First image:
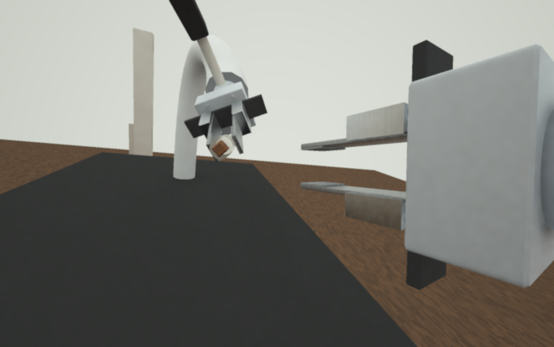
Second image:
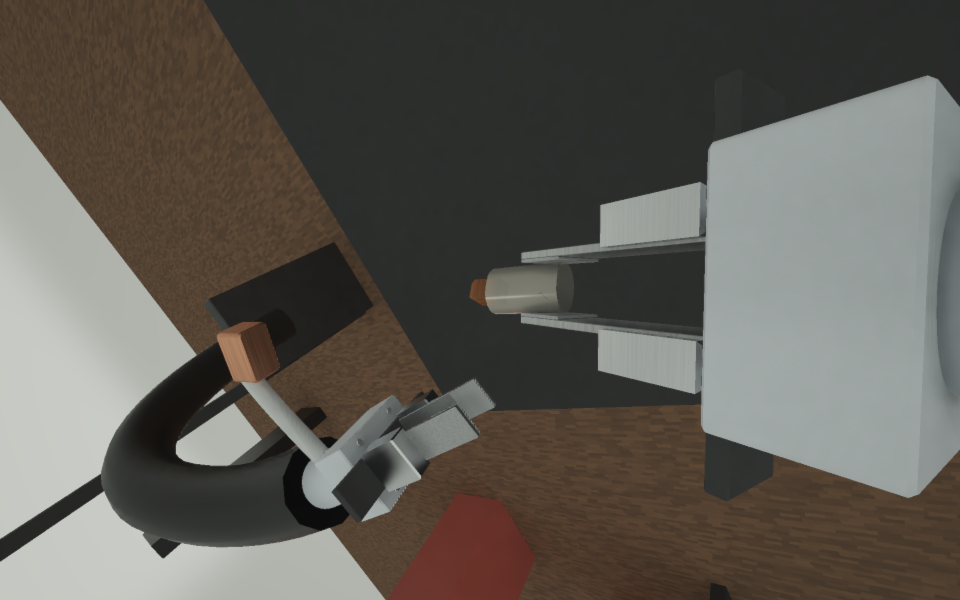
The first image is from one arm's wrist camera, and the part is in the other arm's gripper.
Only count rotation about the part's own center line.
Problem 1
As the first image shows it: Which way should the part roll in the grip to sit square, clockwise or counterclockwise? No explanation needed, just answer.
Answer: Clockwise

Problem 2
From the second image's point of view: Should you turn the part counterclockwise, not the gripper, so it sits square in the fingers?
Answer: Yes

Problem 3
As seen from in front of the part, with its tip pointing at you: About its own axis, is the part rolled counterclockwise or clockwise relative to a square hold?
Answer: Counterclockwise

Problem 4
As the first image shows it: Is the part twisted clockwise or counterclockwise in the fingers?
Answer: Counterclockwise
